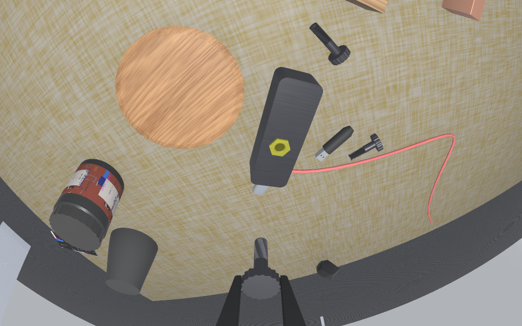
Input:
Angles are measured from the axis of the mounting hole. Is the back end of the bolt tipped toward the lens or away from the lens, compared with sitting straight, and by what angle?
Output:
Toward the lens, 18°

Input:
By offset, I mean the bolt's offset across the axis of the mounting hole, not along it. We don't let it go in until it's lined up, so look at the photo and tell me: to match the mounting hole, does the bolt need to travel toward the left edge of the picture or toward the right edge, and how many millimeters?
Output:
Toward the right edge, 23.7 mm

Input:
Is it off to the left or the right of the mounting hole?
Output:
left
